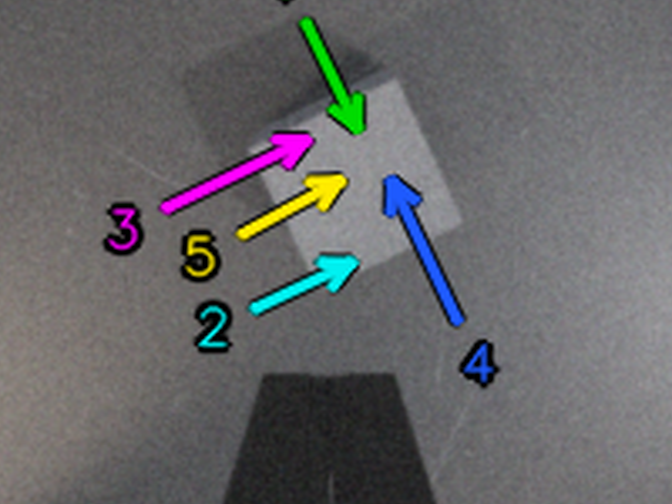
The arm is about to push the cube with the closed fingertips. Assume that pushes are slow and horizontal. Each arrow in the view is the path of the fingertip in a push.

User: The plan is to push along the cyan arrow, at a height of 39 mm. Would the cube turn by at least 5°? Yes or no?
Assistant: Yes
